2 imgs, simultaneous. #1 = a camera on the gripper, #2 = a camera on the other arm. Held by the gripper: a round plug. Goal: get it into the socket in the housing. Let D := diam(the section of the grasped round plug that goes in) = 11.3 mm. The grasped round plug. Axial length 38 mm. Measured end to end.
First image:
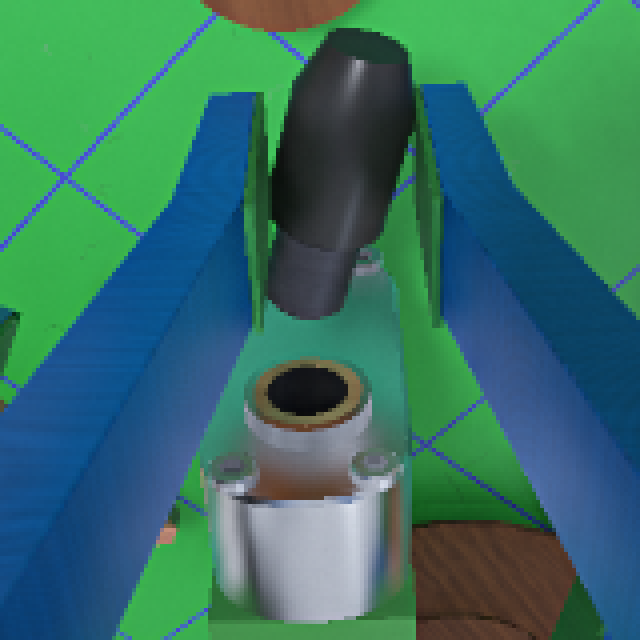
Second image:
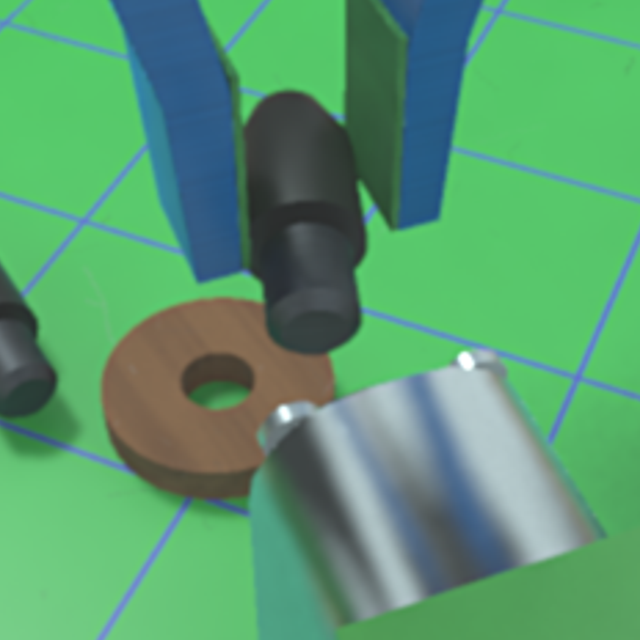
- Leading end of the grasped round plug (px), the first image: (301, 302)
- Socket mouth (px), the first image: (307, 390)
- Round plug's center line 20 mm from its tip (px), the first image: (334, 174)
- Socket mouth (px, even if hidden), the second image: (375, 472)
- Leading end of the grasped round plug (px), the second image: (315, 333)
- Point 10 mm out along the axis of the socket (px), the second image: (341, 406)
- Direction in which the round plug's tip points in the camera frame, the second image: [0.11, 0.75, -0.65]
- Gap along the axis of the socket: 18 mm
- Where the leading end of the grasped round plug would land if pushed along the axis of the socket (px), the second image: (376, 449)
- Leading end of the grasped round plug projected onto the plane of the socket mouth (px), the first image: (307, 407)
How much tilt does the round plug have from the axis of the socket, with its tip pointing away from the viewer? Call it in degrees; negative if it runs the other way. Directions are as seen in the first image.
2
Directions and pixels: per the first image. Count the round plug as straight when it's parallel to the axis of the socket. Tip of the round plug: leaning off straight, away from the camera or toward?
Away
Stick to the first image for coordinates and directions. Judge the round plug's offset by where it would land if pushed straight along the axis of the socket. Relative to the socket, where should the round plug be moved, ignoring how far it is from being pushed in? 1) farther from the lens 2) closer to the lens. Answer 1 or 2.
1
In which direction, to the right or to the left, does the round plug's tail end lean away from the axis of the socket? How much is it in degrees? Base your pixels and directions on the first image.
Right, 15°
